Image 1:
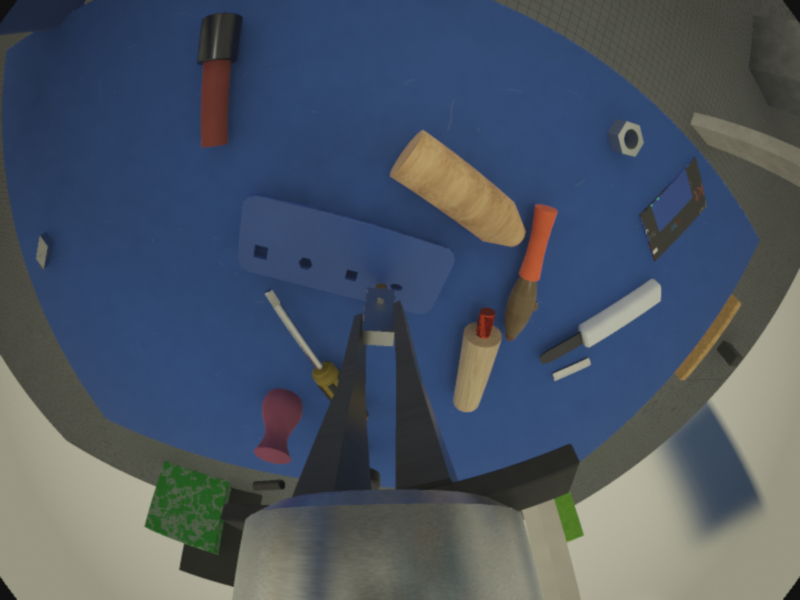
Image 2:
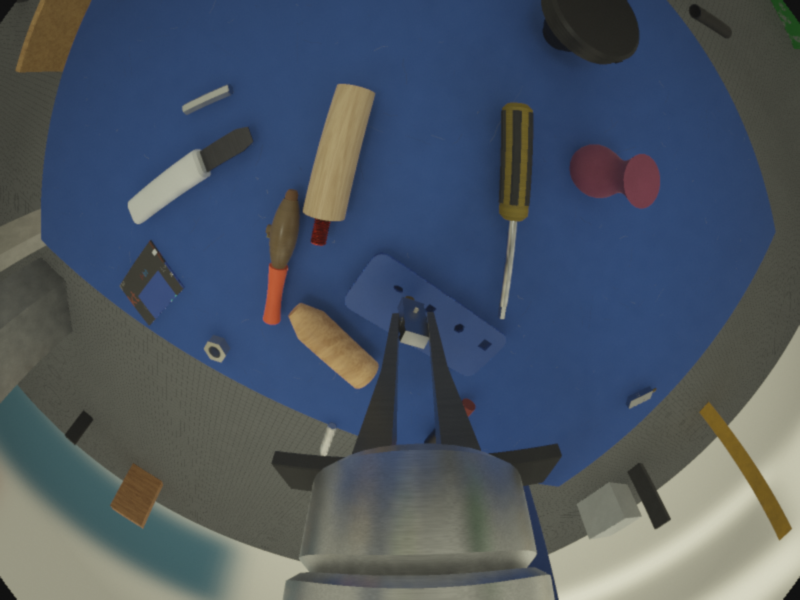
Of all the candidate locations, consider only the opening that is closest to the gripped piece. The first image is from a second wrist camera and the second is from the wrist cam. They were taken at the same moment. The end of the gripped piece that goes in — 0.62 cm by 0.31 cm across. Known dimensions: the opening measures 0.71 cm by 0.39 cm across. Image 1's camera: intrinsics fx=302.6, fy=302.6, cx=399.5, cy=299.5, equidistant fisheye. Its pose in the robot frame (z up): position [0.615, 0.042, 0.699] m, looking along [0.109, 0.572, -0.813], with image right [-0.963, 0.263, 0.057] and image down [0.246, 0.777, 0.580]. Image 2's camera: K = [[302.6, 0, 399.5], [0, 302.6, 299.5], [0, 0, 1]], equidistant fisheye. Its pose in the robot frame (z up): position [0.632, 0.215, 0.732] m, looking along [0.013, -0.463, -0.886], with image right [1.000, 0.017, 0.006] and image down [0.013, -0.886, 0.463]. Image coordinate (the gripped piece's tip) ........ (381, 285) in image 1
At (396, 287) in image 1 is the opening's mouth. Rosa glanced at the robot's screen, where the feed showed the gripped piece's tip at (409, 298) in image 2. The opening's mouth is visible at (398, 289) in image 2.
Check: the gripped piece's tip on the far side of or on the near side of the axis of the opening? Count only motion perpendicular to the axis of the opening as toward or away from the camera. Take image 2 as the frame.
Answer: Far side
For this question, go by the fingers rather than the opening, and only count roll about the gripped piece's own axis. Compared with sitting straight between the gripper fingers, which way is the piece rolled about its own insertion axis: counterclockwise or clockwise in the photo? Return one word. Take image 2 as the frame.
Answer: clockwise
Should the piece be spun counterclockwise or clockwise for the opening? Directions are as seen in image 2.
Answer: Clockwise
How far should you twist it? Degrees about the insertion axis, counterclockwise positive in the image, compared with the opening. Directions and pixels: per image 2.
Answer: -14.2
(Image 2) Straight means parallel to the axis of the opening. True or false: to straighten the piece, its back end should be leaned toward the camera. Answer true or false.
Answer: true
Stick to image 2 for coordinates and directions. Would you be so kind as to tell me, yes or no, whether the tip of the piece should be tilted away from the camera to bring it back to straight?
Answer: Yes
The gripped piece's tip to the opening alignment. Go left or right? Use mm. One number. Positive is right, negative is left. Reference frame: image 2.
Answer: -6.9
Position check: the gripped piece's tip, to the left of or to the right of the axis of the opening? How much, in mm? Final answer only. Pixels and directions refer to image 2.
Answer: Right, 6.9 mm
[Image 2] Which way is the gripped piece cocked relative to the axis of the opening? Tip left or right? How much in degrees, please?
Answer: Left, 1.6°
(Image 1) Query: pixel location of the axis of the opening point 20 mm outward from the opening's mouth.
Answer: (398, 309)
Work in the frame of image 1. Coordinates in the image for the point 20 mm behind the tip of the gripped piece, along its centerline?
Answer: (379, 306)
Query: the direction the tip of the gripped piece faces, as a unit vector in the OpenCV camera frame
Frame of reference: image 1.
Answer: [-0.02, -0.55, 0.83]
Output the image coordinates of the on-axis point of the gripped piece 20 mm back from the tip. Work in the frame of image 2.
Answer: (411, 315)
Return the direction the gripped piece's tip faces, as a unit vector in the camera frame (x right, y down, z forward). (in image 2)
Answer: [-0.03, -0.50, 0.86]
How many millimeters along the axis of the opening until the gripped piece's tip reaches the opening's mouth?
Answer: 2.5 mm
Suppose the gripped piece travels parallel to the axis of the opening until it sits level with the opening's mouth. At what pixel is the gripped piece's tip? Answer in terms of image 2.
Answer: (409, 296)
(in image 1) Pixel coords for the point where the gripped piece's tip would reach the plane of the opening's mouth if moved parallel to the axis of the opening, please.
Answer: (381, 283)
